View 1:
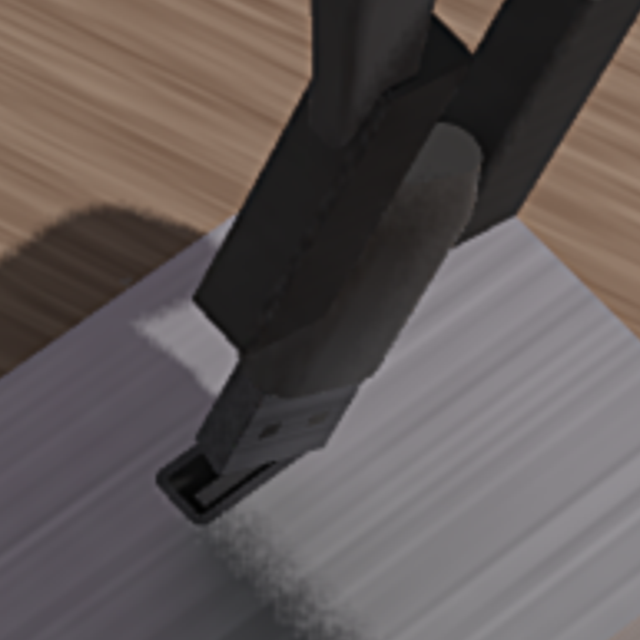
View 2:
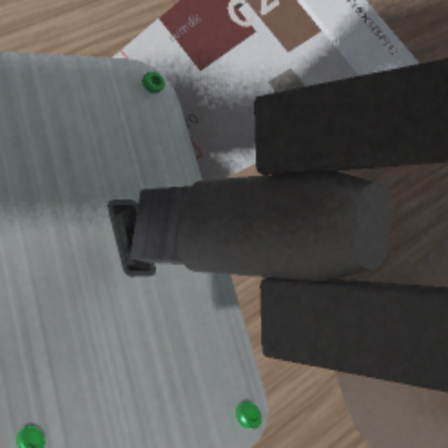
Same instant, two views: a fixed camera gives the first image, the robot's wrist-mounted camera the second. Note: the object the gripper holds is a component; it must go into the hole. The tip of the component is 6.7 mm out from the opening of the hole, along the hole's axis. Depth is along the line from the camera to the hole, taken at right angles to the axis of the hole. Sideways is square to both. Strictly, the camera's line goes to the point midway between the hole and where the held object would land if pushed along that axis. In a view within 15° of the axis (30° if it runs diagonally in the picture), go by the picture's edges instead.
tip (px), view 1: [259, 443]
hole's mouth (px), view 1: [234, 460]
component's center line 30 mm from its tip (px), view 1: [383, 229]
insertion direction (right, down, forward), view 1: [-0.01, 0.51, 0.86]
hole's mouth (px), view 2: [131, 237]
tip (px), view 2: [145, 226]
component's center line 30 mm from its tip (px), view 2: [300, 225]
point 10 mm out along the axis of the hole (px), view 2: [169, 219]
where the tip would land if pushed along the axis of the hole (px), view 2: [120, 238]
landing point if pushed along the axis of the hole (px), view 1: [251, 478]

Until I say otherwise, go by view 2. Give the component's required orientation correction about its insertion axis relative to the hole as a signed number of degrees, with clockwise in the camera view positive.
-12°

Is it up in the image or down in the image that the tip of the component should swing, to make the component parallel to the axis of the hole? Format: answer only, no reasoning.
down

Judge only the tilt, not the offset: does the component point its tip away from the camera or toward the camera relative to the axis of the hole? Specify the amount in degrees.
away, 8 degrees

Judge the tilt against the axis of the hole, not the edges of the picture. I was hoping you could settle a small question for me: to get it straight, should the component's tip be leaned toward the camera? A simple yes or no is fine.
Yes

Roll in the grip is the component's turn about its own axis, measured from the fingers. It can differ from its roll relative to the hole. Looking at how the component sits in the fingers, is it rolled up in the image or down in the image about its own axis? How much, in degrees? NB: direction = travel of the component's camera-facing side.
up, 12 degrees

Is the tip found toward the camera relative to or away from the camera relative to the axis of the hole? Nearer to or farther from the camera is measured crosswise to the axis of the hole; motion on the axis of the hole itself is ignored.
toward
